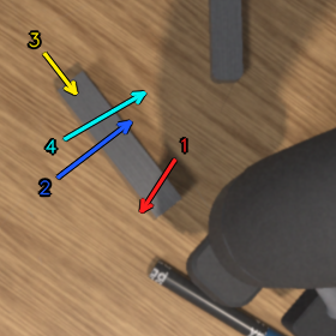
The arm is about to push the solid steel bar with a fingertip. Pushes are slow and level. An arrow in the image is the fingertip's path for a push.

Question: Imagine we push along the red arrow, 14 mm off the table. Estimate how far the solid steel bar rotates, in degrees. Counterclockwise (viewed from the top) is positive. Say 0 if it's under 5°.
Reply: -28
